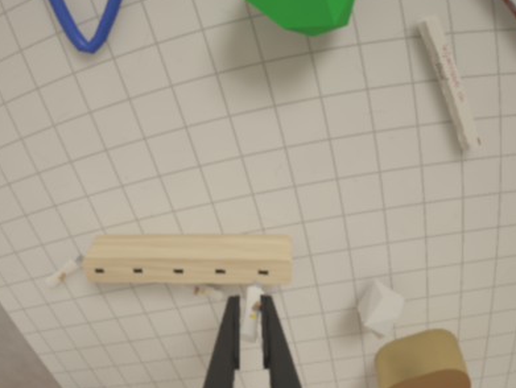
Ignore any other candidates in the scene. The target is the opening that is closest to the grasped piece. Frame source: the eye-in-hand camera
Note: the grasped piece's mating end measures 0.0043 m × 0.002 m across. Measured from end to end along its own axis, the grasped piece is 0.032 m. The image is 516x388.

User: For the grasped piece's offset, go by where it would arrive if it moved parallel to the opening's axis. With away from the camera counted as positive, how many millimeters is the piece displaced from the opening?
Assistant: -4.4 mm

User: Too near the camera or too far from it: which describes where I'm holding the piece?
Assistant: Too near the camera.

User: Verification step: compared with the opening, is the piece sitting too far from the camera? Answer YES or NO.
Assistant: NO

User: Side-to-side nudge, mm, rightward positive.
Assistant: 2.4 mm

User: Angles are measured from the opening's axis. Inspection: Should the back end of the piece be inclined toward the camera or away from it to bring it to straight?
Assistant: The back end should be inclined 6° toward the camera.

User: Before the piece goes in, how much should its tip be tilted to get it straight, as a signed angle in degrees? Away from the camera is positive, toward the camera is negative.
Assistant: +6°

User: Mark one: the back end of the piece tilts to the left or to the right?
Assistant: left

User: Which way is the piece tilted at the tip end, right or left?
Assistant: Right
